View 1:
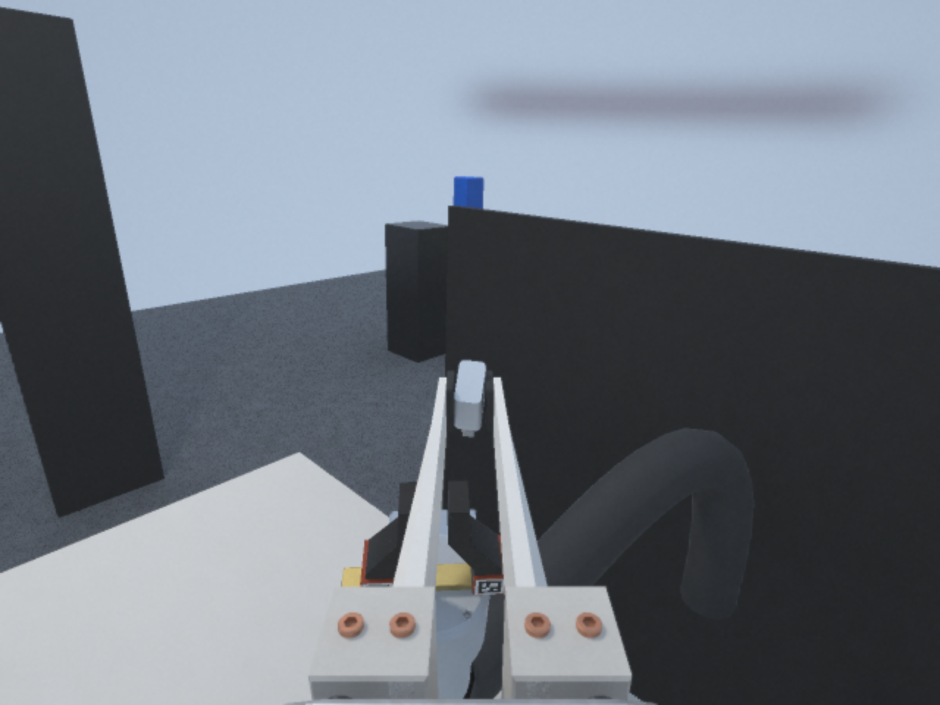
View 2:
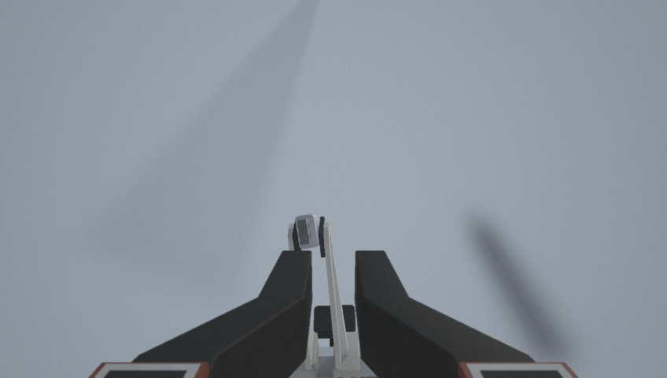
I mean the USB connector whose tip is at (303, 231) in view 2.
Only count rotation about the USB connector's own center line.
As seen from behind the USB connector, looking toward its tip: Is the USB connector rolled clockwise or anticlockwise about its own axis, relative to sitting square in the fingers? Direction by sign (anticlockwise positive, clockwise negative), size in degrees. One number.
-7

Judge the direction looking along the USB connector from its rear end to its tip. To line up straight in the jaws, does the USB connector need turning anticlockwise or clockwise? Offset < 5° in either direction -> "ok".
Anticlockwise

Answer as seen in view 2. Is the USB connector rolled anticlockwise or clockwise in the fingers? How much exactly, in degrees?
Anticlockwise, 7°

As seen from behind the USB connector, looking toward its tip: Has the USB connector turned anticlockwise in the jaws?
No
